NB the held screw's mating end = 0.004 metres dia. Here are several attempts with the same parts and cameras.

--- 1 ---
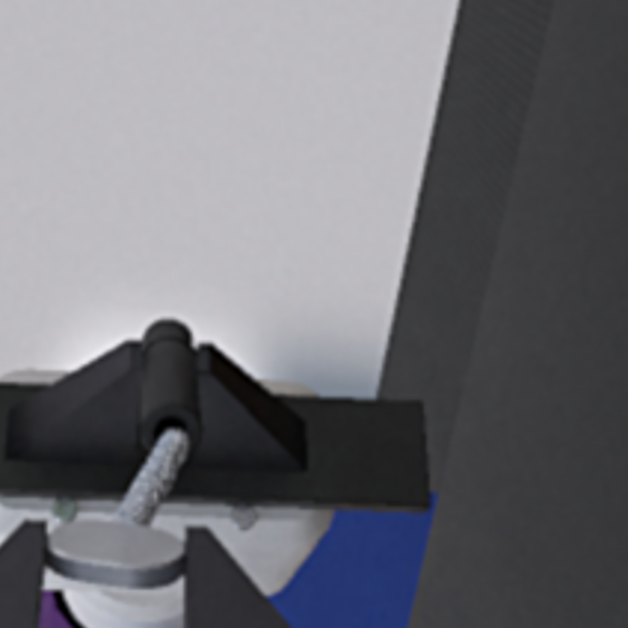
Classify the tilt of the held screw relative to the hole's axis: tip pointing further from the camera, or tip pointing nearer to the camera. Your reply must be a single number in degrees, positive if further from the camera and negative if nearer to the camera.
9.5
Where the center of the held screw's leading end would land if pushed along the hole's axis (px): (173, 419)
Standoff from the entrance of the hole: 7.0 mm

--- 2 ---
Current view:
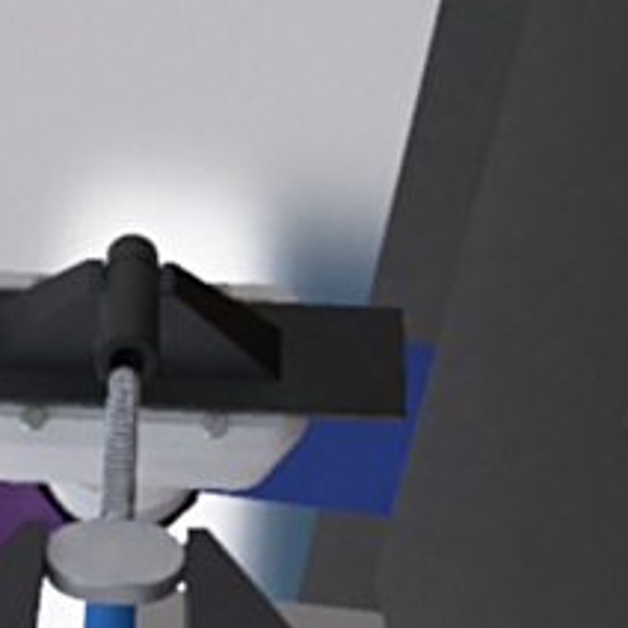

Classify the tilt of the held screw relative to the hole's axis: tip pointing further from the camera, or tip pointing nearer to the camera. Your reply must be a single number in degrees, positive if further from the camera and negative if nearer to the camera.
0.8
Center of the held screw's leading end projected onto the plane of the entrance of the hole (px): (125, 369)
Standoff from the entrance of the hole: 2.7 mm

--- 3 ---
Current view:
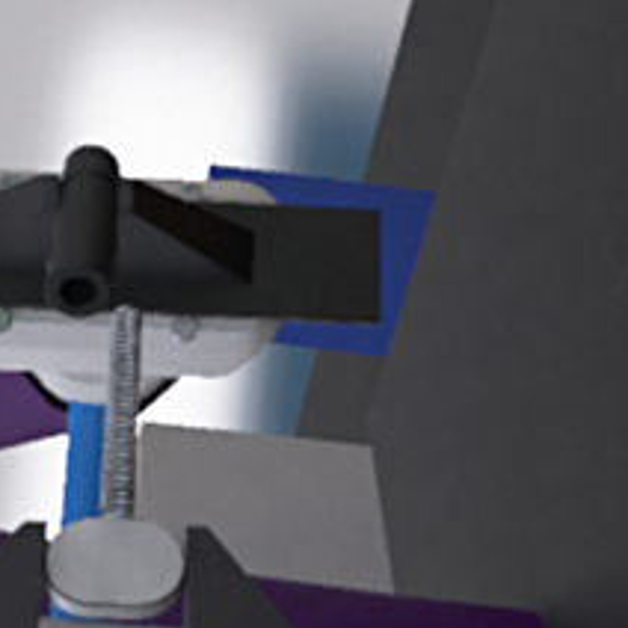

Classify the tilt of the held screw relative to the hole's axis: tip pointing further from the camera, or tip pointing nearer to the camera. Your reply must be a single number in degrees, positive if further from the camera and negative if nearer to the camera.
-10.1
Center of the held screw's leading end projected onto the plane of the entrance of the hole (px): (127, 307)
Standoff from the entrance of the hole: 2.0 mm

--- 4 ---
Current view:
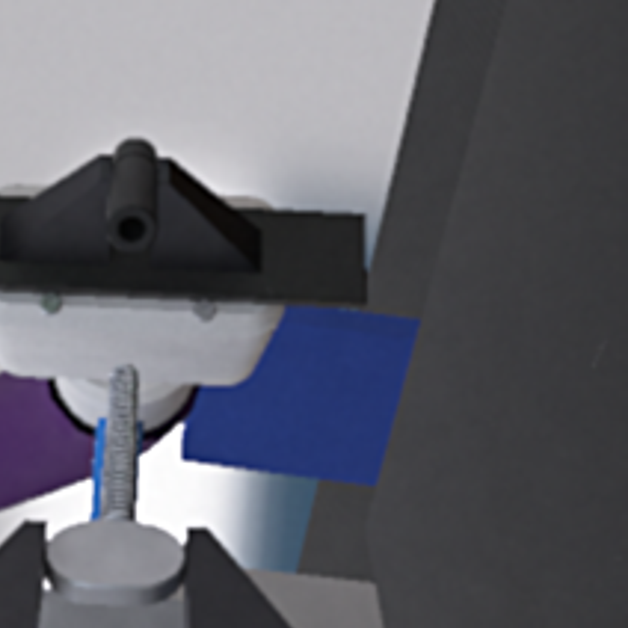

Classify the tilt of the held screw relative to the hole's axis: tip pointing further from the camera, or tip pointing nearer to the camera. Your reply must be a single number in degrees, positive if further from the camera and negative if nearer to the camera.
0.0
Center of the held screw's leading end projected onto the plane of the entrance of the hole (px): (131, 229)
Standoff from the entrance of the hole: 45.3 mm

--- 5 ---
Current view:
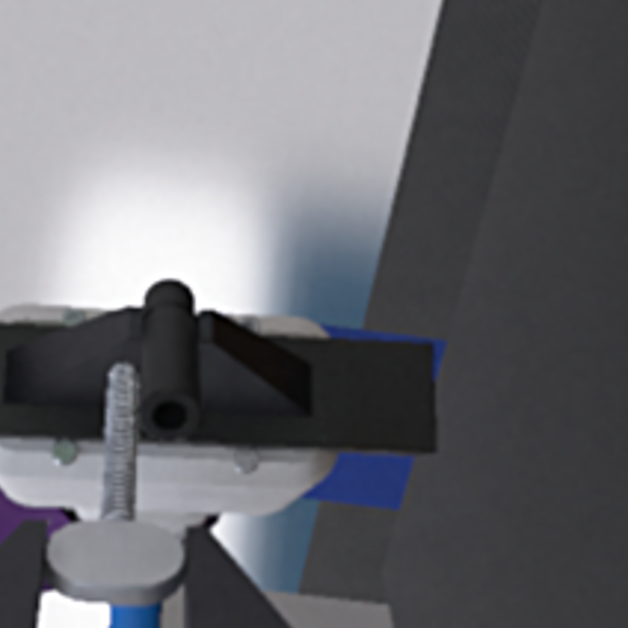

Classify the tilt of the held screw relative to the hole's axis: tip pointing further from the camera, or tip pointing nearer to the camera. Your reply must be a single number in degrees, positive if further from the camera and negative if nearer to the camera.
-0.1
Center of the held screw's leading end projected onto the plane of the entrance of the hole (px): (124, 374)
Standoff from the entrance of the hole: 0.2 mm

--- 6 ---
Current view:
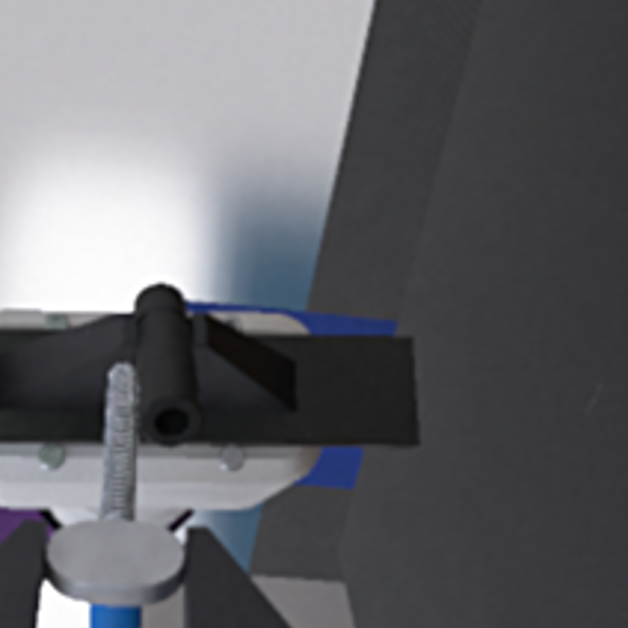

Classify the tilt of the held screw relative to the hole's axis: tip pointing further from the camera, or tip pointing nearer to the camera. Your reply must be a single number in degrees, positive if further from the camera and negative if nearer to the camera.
0.8
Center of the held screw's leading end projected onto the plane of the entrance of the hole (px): (124, 374)
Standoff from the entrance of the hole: 0.2 mm

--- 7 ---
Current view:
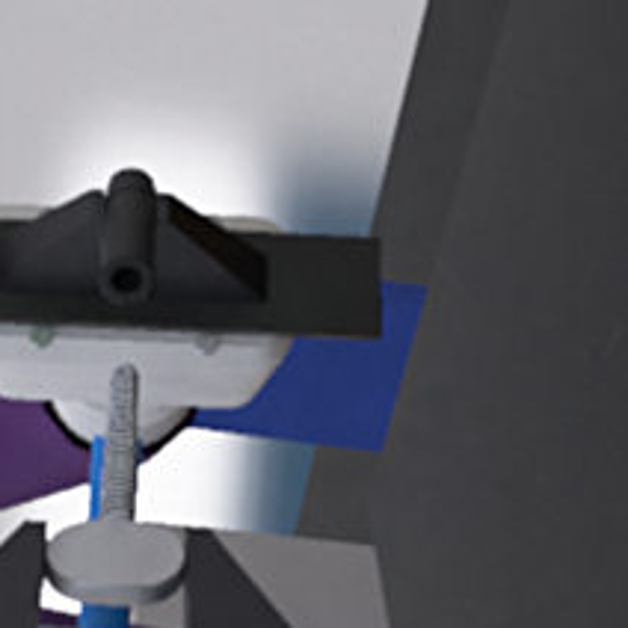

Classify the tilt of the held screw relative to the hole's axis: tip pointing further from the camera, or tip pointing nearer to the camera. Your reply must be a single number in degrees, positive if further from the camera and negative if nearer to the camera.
2.1
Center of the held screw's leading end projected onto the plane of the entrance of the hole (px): (129, 281)
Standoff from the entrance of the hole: 24.9 mm

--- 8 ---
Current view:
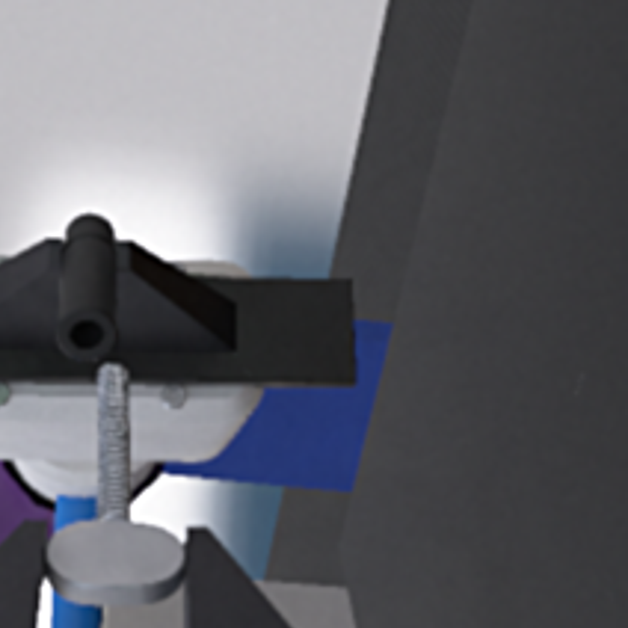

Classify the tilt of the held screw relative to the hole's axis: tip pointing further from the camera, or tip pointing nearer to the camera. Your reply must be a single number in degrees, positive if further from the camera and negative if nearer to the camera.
0.0
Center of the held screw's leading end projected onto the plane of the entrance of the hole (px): (112, 333)
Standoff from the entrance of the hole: 10.9 mm
